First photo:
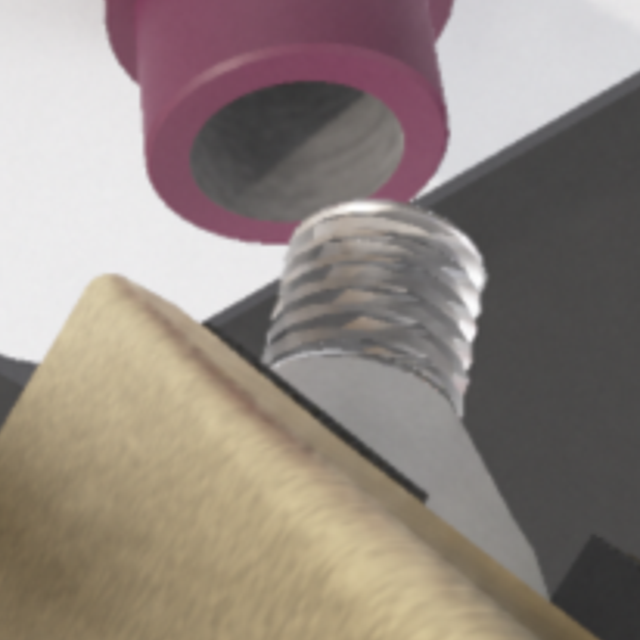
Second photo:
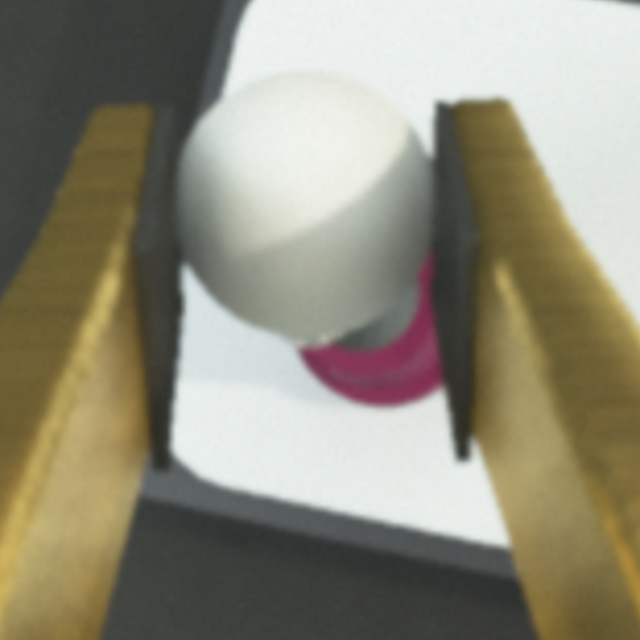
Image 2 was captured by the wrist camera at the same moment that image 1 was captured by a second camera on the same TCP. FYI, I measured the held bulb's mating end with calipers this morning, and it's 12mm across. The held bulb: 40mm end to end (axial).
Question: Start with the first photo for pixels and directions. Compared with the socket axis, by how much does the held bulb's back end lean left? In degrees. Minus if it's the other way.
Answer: 15.1
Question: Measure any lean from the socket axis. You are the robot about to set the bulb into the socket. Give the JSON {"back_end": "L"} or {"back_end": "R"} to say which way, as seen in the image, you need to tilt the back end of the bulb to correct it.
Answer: {"back_end": "R"}
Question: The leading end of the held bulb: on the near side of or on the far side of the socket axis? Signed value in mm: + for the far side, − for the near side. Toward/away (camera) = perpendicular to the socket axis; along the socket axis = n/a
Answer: 2.2
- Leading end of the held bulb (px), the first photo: (386, 257)
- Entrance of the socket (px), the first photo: (295, 153)
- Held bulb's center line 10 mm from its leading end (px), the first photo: (359, 390)
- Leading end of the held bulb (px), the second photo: (307, 299)
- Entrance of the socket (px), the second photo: (361, 294)
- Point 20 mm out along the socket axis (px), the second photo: (328, 263)
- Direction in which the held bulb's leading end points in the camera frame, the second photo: [-0.04, 0.33, 0.94]
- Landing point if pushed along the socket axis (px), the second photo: (320, 309)
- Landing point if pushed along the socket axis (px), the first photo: (372, 165)
